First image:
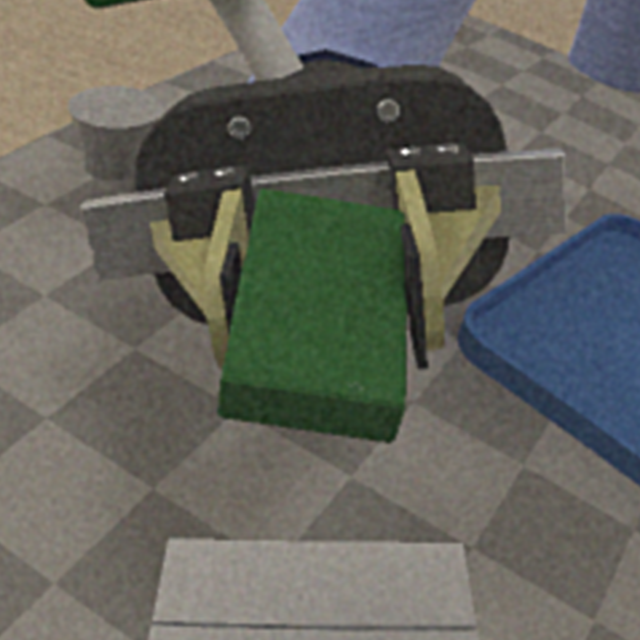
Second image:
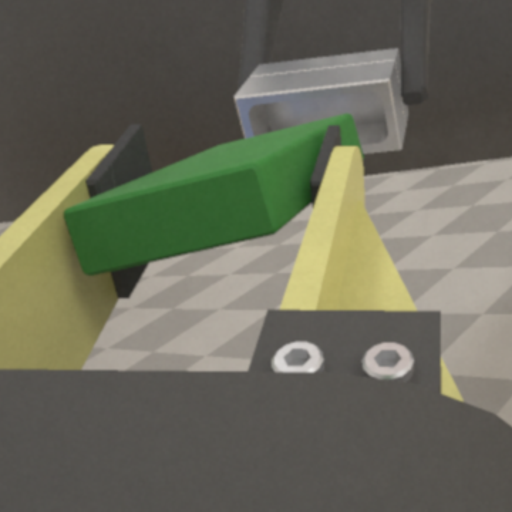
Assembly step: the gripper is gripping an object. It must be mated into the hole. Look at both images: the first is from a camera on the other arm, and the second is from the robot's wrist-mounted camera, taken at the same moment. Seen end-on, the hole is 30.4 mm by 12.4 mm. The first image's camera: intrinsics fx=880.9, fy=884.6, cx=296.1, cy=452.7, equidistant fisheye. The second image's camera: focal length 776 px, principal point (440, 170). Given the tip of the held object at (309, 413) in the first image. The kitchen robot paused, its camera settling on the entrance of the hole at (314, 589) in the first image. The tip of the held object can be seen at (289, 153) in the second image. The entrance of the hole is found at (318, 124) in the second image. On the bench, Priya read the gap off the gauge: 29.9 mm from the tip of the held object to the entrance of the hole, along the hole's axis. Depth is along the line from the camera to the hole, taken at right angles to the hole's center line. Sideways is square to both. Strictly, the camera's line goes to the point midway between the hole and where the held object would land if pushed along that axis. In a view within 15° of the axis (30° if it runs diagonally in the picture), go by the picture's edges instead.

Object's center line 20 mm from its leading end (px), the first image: (319, 321)
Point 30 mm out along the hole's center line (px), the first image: (316, 447)
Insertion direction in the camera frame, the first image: [-0.03, 0.59, -0.80]
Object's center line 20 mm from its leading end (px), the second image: (250, 175)
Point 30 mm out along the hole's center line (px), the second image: (290, 184)
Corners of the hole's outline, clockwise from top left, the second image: (246, 105), (381, 90), (389, 142), (258, 156)
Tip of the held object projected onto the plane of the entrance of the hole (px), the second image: (317, 97)
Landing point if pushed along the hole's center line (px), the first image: (306, 553)

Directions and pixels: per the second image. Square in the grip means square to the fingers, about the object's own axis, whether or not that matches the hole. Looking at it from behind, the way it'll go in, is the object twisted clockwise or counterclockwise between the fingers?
counterclockwise

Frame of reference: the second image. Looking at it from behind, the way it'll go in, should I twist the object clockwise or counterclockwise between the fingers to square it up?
clockwise

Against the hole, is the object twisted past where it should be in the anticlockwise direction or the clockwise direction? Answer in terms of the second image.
anticlockwise

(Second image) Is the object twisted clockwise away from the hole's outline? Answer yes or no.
No

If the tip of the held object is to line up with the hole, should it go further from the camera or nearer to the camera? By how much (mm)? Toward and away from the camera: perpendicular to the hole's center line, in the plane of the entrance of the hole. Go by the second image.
5.8 mm further

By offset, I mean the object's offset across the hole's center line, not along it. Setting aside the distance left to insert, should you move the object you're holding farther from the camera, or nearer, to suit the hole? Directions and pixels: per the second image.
Farther

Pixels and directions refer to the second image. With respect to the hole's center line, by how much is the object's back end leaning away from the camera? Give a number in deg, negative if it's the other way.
-10

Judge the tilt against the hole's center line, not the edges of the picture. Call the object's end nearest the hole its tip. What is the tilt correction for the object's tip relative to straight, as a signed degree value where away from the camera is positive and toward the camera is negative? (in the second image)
-10°

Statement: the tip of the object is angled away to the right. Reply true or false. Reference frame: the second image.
true

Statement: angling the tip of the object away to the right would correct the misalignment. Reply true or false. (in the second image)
false
